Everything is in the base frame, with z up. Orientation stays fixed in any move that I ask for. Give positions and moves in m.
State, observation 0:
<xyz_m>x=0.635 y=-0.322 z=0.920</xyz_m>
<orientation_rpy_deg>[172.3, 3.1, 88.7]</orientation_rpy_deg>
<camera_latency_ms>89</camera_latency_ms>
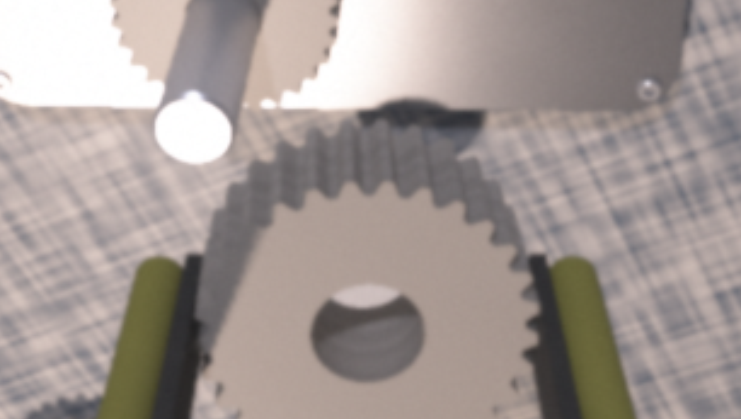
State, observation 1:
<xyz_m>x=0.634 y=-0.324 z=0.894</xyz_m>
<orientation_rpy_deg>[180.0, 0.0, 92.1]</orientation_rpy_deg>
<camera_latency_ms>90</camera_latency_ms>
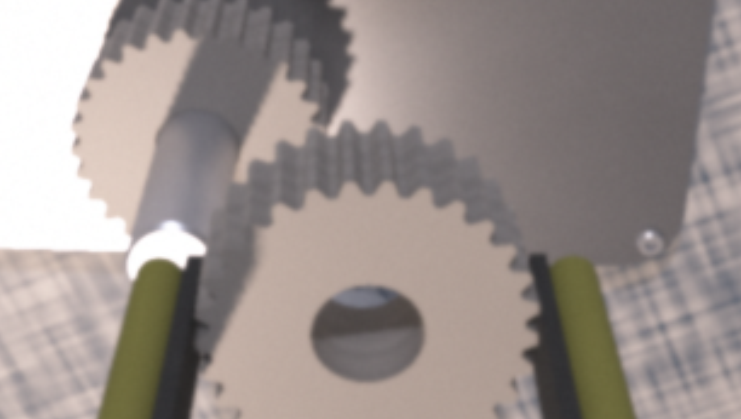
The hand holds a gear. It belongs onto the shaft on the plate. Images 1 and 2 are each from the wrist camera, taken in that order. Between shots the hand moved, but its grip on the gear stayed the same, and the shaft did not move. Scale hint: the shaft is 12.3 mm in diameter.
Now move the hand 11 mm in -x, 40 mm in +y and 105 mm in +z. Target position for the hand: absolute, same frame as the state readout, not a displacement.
x=0.623 y=-0.284 z=0.999

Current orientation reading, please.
[180.0, 0.0, 92.1]

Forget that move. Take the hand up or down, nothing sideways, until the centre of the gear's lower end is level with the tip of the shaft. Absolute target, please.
x=0.634 y=-0.324 z=0.886
